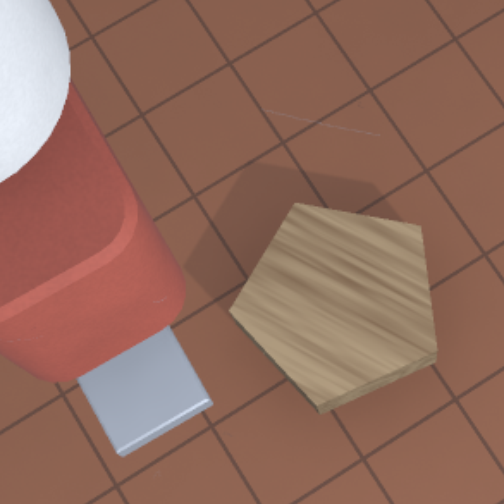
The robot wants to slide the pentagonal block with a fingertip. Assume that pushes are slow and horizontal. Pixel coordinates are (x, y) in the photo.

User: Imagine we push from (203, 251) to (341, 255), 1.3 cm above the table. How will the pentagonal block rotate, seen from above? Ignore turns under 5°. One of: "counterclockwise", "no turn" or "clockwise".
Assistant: clockwise
